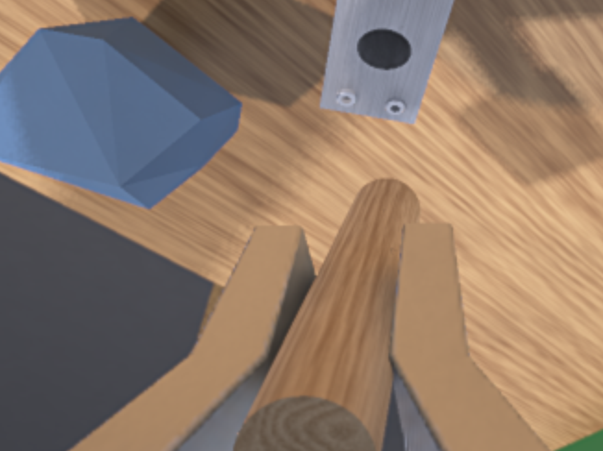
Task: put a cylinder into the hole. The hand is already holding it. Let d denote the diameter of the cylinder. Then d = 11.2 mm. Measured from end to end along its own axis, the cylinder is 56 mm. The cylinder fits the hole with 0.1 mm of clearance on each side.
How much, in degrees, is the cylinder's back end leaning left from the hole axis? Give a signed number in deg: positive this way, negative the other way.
+5.1
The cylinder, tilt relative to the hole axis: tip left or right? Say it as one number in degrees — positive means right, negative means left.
+5.1
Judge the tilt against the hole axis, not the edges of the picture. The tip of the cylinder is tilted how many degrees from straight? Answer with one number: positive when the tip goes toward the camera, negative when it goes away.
-35.5°
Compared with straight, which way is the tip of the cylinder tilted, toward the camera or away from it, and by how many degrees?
Away from the camera, 35.5°
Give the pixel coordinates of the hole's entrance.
(384, 49)
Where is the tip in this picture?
(386, 211)
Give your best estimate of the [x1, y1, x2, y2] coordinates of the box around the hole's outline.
[356, 28, 411, 69]
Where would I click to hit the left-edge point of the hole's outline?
(356, 46)
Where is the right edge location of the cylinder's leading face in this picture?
(420, 215)
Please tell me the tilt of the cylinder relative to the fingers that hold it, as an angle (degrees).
28.1
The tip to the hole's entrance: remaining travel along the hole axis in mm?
40.0 mm
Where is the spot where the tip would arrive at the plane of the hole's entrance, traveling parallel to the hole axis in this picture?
(403, 50)
